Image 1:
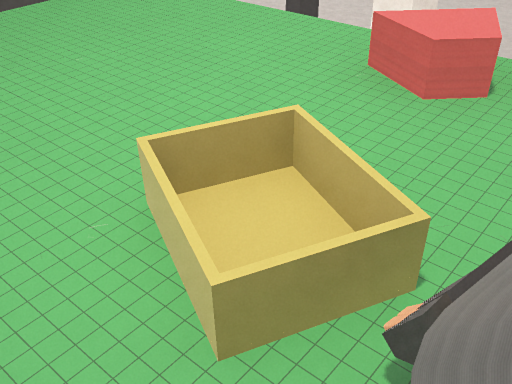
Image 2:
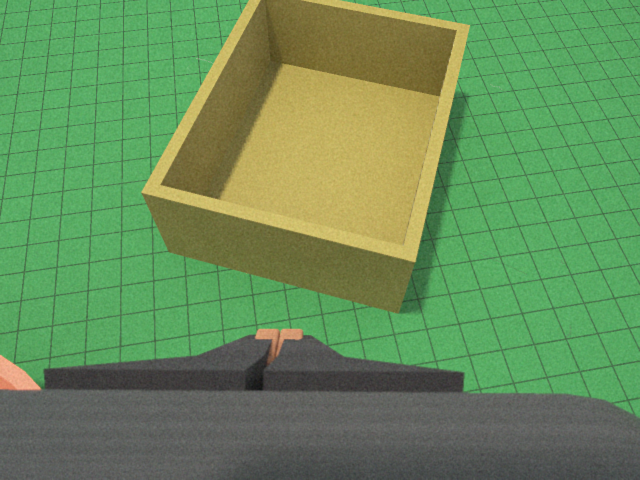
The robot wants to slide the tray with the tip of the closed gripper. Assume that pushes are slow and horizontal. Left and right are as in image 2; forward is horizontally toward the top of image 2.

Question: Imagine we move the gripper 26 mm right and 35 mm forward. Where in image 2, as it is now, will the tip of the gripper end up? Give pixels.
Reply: [370, 235]

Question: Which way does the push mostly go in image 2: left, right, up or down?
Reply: up

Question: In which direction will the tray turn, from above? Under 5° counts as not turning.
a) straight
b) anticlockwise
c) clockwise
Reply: b
